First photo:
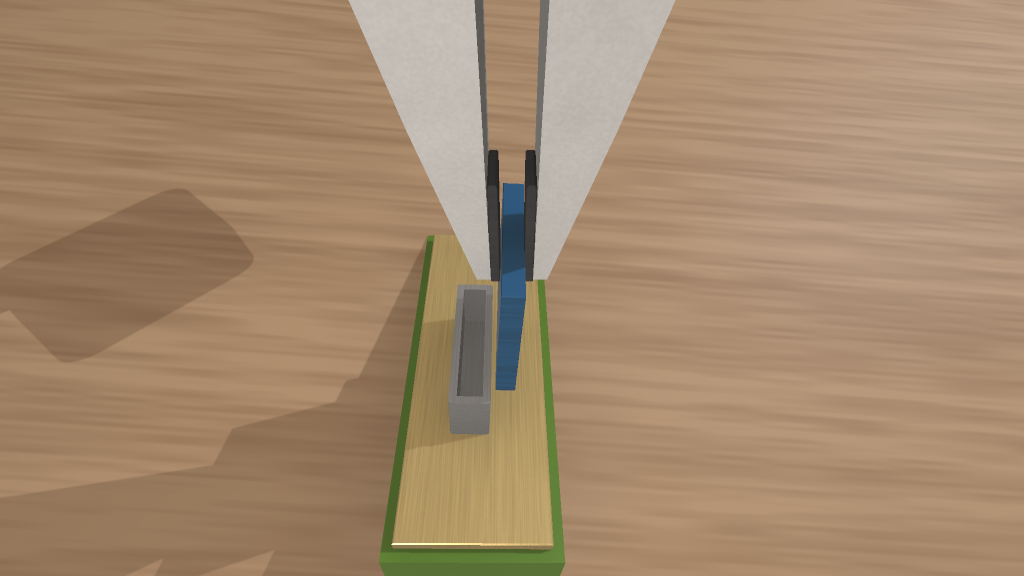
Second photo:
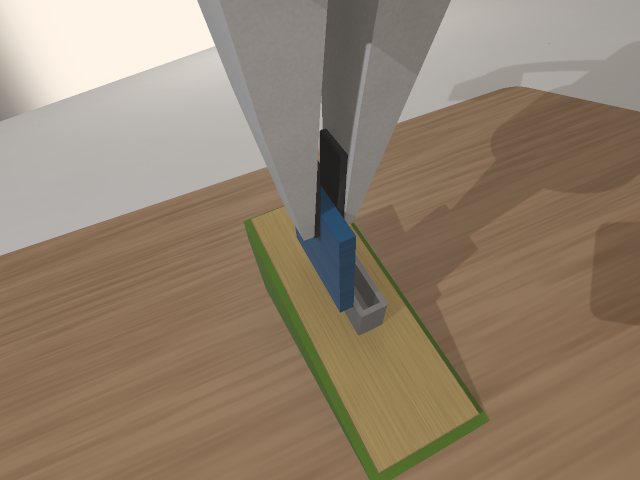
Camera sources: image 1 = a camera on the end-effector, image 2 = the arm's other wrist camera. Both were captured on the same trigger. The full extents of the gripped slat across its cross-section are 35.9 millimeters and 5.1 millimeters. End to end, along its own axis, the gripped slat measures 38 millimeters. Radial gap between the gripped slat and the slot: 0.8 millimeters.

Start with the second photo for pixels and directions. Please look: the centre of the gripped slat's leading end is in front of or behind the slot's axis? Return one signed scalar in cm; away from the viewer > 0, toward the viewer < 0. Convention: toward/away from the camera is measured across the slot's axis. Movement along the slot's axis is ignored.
-0.4
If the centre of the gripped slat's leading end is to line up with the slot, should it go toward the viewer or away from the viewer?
away
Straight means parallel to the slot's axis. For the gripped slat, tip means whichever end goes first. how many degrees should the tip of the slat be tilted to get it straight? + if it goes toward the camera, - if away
-3°
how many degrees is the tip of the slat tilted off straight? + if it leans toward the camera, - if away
+3°
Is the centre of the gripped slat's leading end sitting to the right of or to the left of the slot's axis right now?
left
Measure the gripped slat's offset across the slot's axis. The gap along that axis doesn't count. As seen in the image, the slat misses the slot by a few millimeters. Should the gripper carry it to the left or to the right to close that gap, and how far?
To the right, 8 mm
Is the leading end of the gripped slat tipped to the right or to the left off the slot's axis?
right
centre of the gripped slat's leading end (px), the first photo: (505, 333)
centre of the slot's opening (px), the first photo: (472, 338)
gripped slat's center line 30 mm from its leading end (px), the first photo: (511, 259)
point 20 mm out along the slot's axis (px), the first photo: (472, 289)
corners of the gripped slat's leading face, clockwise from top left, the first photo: (497, 283), (514, 284), (515, 391), (495, 390)
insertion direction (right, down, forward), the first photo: [-0.05, 0.68, 0.73]
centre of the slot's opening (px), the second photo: (345, 264)
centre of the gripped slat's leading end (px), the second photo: (323, 270)
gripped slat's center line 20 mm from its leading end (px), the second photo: (320, 235)
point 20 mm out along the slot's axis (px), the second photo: (347, 232)
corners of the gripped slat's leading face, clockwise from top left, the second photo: (296, 237), (308, 233), (353, 306), (340, 313)
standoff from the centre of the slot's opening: 0.3 cm
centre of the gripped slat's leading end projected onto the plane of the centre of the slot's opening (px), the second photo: (323, 274)
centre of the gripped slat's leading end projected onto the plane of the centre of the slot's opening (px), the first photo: (505, 339)
